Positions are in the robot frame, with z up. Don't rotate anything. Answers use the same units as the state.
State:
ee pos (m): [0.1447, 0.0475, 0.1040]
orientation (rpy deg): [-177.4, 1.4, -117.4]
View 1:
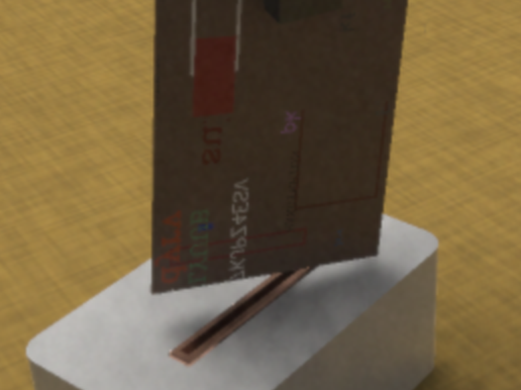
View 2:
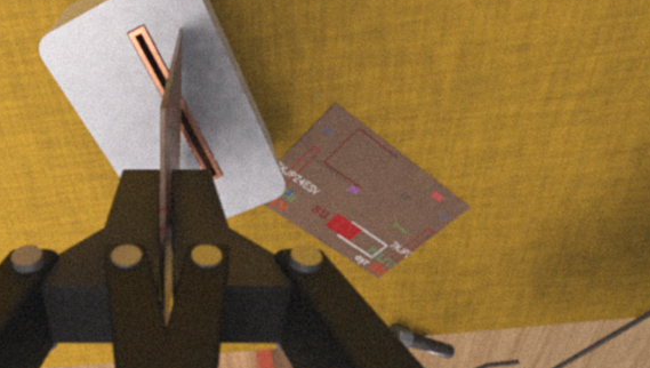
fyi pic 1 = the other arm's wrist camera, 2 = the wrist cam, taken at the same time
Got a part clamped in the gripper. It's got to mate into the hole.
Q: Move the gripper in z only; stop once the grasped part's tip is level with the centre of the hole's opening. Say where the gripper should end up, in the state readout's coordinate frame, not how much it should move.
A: [0.1447, 0.0475, 0.1003]
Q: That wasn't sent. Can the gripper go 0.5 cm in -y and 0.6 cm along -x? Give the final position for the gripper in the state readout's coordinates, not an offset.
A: [0.1387, 0.0425, 0.1040]
